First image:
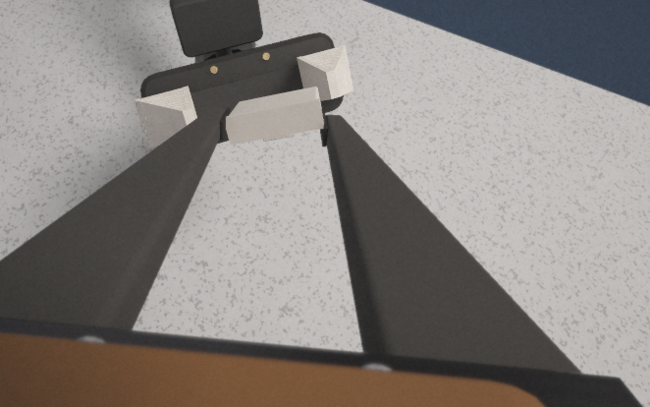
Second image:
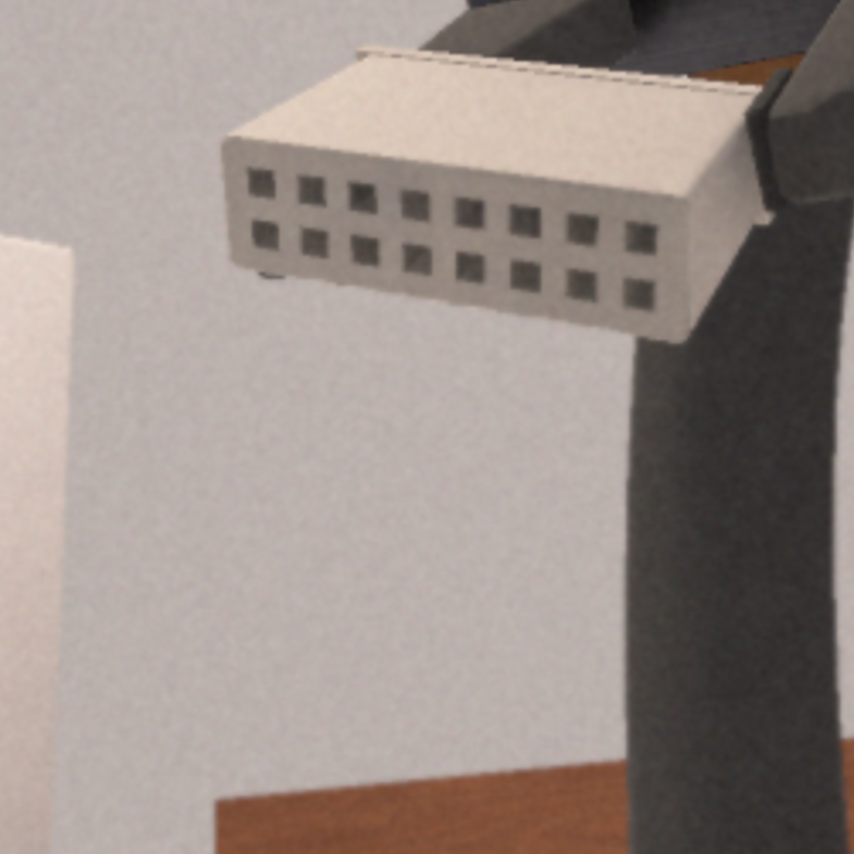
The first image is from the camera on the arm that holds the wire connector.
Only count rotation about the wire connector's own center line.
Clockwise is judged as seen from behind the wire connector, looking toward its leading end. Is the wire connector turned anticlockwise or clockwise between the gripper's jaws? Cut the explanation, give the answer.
Anticlockwise
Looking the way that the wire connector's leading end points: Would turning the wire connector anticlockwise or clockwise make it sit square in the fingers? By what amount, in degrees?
Clockwise, 16°
